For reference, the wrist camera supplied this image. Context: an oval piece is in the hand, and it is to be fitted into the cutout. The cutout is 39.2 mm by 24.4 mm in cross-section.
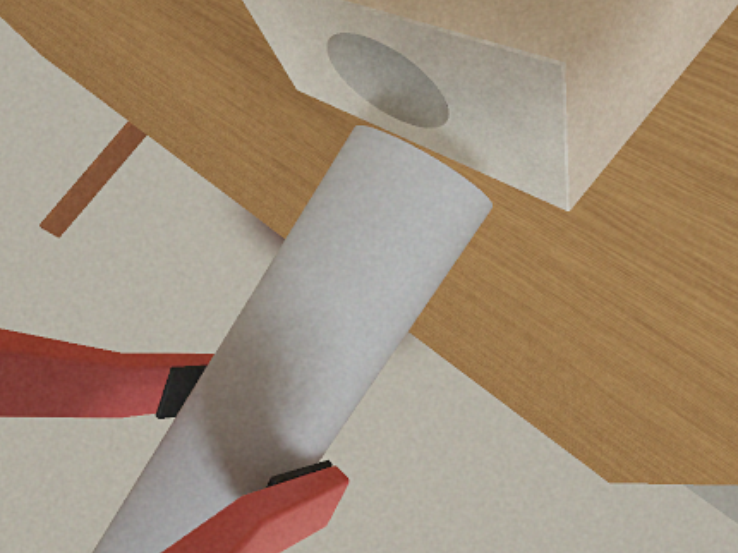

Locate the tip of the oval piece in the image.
(419, 166)

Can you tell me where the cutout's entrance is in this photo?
(384, 82)

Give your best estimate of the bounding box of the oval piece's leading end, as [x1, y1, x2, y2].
[354, 125, 492, 209]

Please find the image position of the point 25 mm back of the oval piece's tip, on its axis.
(354, 267)

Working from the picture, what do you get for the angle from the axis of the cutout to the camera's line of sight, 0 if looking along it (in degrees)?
65.3

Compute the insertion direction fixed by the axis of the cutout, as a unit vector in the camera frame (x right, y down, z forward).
[0.63, -0.77, 0.03]

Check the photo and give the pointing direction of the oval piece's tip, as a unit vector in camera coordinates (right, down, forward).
[0.55, -0.82, -0.15]

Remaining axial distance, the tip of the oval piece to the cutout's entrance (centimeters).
1.48 cm

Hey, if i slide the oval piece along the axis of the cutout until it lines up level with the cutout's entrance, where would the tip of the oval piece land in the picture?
(463, 113)

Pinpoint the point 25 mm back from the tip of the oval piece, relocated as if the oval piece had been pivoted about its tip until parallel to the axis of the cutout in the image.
(344, 257)

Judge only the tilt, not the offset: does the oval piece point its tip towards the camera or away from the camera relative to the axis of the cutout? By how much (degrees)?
9.0 deg towards

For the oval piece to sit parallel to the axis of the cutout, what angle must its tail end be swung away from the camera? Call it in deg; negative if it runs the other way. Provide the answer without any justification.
-9.0

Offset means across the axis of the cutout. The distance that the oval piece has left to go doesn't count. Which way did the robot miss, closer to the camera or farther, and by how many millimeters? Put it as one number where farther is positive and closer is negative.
-16.1 mm

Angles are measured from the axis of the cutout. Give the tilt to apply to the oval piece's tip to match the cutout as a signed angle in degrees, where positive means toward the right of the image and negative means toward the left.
+7.7°

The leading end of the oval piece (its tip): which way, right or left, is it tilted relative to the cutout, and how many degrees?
Left, 7.7°
